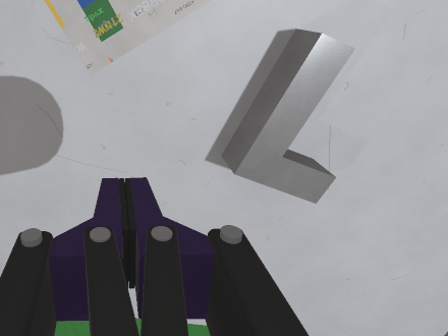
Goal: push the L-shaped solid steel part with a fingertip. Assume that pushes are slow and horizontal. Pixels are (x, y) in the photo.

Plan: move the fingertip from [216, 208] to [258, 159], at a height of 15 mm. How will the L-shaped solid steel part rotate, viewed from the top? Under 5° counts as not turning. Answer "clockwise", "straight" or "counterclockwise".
straight
